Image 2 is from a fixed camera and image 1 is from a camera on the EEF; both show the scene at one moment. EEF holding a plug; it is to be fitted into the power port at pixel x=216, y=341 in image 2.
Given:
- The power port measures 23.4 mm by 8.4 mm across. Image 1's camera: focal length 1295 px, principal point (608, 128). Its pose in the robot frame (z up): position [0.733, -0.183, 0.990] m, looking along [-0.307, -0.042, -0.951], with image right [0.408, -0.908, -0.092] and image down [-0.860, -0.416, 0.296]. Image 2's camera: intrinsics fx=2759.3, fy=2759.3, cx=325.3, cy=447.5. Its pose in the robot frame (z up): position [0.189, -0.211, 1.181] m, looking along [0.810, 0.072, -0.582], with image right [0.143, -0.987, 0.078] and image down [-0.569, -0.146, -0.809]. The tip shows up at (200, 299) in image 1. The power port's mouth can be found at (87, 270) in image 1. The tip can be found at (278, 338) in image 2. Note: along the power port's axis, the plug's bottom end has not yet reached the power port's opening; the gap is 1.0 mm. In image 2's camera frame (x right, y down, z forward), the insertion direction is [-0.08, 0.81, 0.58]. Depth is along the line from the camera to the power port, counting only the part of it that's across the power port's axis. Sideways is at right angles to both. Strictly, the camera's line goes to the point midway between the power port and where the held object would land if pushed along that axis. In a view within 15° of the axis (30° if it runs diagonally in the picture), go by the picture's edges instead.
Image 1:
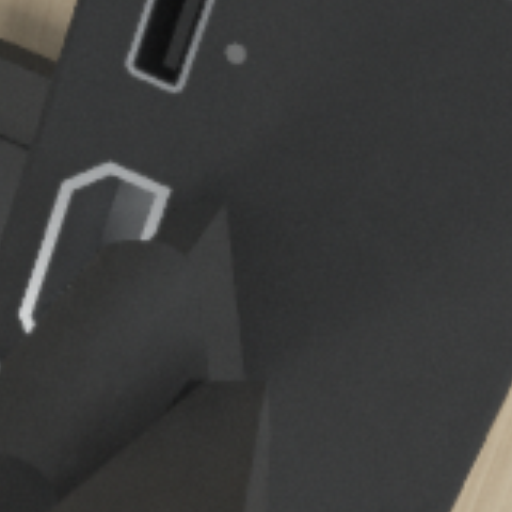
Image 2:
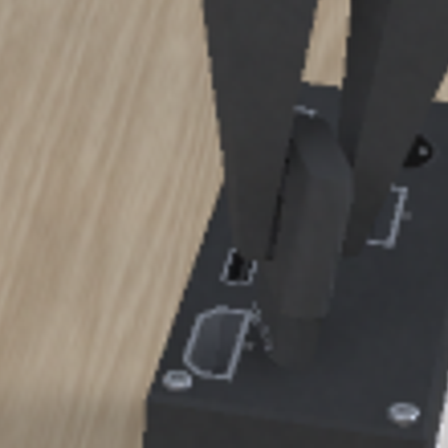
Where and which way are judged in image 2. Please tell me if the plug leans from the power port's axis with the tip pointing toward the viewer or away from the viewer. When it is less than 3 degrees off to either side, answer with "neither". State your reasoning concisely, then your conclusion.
Tip at (278, 338)
30 mm back along its center line: (304, 216)
If it were straight, that would be at (289, 213)
The difference has a component of 1.2 px toward the viewer
At about 2.59 px/mm, that's 1.2 / 2.59 = 0.5 mm
Its back end leans asin(0.5 / 30) = 1° that way, so its tip points away from the viewer
Answer: neither
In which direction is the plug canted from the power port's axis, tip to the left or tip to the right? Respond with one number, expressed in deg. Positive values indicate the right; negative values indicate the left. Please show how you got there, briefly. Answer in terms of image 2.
Tip at (278, 338)
30 mm back along its center line: (304, 216)
If it were straight, that would be at (289, 213)
The difference has a component of 15.2 px to the right
At about 5.04 px/mm, that's 15.2 / 5.04 = 3.0 mm
Its back end leans asin(3.0 / 30) = 6° that way, so its tip points to the left
Answer: -6
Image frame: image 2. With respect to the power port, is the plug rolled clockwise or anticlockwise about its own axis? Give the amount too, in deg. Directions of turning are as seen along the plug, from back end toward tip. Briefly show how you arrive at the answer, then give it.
Across its tip, its midline runs from (261, 339) to (296, 338)
Matched to the power port, that would run from (260, 334) to (296, 343)
So it's rolled about 24° anticlockwise
Answer: 24 degrees anticlockwise
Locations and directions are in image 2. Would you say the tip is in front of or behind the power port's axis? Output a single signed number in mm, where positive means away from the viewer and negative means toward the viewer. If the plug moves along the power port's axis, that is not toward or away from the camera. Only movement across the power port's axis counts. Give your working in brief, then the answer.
Image 2: tip at (278, 338), power port at (216, 341)
Image 1: tip at (200, 299), power port at (87, 270)
Let g be the gap along the axis, d the offset away from image 2's camera, and s the offset to the right in image 2
s ≈ 12.8 mm
In image 2 it looks 1.5 mm out along the axis: 0.83 g + 0.55 d - 0.01 s = 1.5
In image 1 it looks -6.1 mm out along the axis: 0.58 g - 0.68 d - 0.45 s = -6.1
Solving: g = 1.0 mm, d = 1.4 mm
Answer: 1.4
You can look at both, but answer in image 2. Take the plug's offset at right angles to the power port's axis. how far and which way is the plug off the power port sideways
12.8 mm right
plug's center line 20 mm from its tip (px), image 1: (135, 401)
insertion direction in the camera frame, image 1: [0.09, -0.30, 0.95]
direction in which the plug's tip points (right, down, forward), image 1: [0.00, -0.34, 0.94]
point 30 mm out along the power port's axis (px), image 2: (224, 215)
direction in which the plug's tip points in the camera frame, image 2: [-0.18, 0.79, 0.59]
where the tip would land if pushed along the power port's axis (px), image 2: (278, 342)
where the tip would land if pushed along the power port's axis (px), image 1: (204, 295)
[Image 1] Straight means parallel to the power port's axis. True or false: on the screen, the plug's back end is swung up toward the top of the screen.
False
